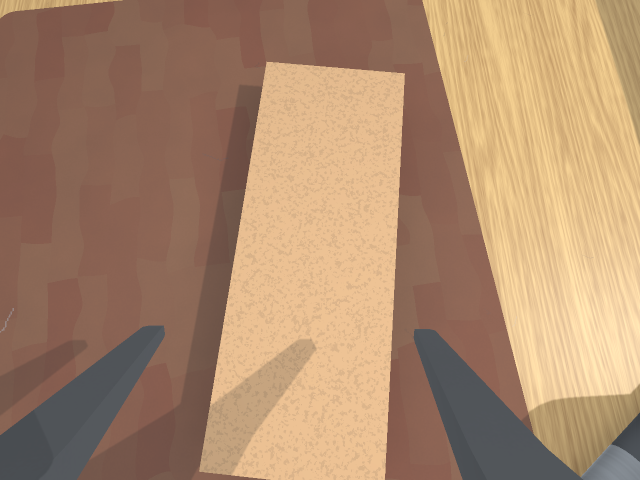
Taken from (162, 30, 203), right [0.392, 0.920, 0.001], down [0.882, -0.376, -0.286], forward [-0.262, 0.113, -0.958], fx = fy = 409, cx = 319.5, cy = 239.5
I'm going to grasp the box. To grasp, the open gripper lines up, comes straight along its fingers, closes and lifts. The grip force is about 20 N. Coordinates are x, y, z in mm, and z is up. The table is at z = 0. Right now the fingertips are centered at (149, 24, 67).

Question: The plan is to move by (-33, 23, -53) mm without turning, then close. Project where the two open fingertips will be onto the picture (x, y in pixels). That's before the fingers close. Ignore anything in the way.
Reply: (230, 253) and (400, 255)

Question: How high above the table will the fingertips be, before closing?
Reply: 14 mm

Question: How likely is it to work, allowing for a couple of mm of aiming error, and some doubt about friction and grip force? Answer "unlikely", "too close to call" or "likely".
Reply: likely

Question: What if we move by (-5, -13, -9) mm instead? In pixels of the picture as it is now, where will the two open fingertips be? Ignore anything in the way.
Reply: (134, 332) and (368, 335)

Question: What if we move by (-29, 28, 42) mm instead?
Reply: (177, 164) and (498, 167)

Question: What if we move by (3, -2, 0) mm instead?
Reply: (163, 341) and (413, 344)

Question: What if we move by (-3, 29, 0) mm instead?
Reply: (244, 286) and (486, 289)

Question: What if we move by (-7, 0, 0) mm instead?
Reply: (158, 311) and (404, 314)

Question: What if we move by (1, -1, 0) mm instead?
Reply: (161, 333) and (411, 336)

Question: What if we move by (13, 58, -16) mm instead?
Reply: (341, 304) and (561, 306)
